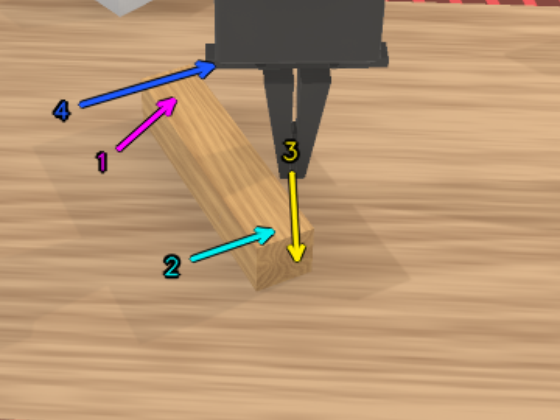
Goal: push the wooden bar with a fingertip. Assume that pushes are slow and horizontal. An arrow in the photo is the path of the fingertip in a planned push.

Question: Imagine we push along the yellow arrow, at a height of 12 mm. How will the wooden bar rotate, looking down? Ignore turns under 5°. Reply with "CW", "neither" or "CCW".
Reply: CW
